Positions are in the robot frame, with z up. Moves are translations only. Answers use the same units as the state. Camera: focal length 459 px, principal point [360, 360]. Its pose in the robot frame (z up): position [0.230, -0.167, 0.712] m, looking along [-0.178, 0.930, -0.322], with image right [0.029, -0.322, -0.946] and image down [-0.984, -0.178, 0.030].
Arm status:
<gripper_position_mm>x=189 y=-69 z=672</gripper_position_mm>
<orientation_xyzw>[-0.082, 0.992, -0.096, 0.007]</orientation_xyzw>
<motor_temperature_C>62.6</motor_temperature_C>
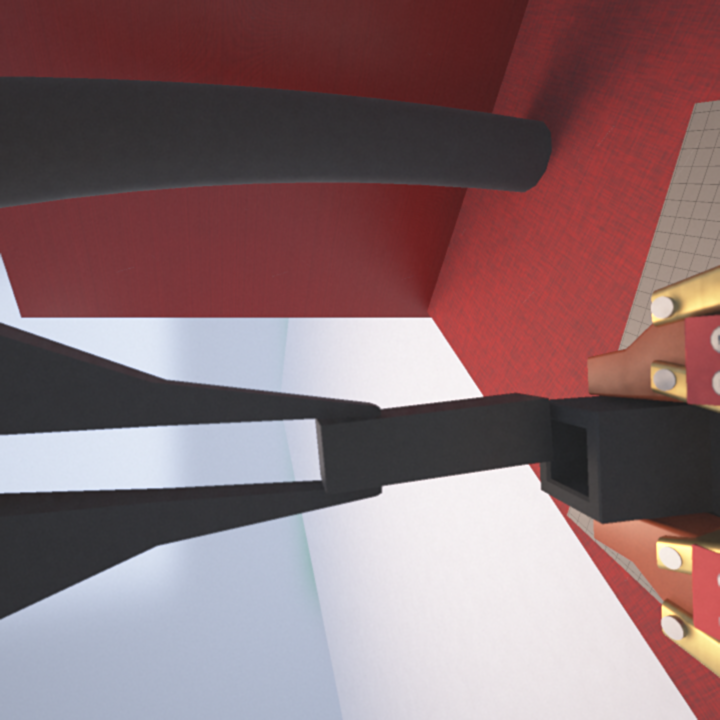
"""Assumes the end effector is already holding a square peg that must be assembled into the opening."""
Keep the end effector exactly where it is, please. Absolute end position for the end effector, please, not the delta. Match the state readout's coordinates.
x=189 y=-69 z=672
